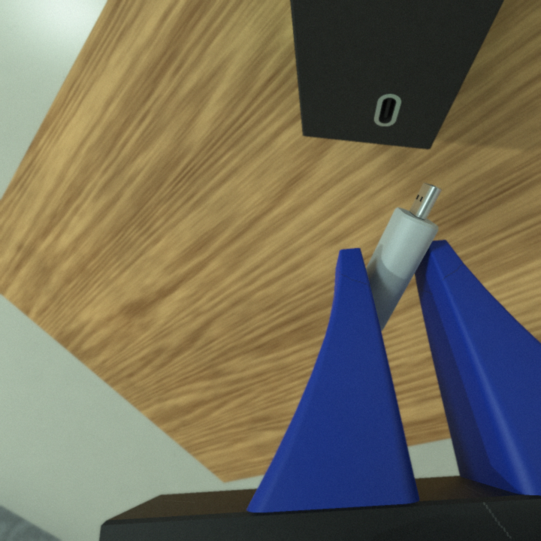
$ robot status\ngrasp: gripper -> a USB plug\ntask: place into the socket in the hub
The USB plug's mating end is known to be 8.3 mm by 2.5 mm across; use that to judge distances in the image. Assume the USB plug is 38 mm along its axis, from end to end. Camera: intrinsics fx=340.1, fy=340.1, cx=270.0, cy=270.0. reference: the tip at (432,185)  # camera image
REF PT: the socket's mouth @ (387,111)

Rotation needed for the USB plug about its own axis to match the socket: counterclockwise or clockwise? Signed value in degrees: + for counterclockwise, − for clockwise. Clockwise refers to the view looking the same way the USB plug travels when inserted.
8
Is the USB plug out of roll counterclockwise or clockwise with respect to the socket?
Clockwise
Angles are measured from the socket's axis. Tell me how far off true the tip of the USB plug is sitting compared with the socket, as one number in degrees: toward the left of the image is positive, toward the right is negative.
-17°
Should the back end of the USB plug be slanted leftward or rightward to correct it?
It should be slanted rightward.
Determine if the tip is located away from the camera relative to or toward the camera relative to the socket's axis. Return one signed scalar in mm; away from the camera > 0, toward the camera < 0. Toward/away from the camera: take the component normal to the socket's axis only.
-3.6
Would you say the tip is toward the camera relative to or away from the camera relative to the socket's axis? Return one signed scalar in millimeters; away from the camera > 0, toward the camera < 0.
-3.6
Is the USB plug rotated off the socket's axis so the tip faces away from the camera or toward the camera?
Toward
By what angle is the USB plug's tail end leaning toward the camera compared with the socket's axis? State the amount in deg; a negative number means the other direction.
-31
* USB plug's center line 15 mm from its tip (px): (399,249)
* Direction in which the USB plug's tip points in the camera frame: [0.33, -0.87, -0.36]
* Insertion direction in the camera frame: [0.23, -0.95, 0.22]
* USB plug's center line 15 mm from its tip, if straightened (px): (423,251)
